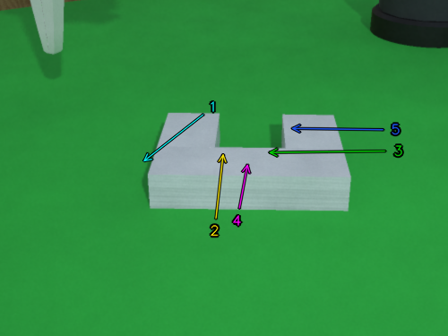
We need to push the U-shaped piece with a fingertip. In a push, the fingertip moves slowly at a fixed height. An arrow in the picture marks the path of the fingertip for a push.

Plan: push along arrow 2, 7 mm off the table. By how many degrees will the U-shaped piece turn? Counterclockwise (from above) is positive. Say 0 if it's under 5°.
-33

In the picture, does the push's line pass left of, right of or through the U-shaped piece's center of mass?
Left of it

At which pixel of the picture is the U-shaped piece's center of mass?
[250, 161]

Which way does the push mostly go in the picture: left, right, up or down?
up

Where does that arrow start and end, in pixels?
From [215, 218] to [223, 154]
